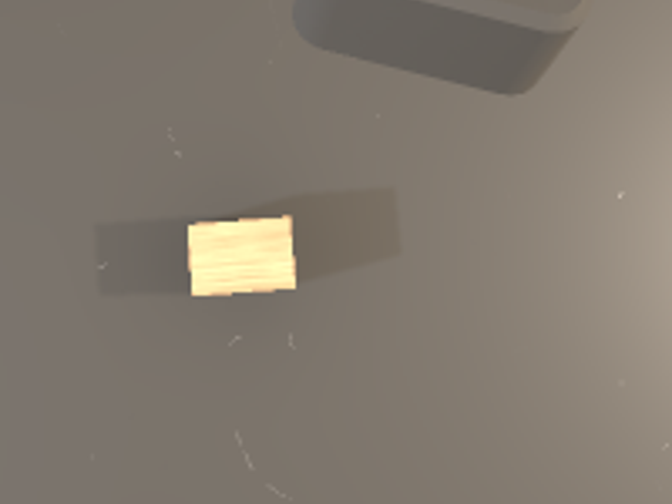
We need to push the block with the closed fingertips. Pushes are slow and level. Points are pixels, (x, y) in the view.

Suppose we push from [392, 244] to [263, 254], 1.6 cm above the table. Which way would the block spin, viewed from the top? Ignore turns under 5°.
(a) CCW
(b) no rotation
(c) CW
b

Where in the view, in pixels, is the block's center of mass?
[240, 256]
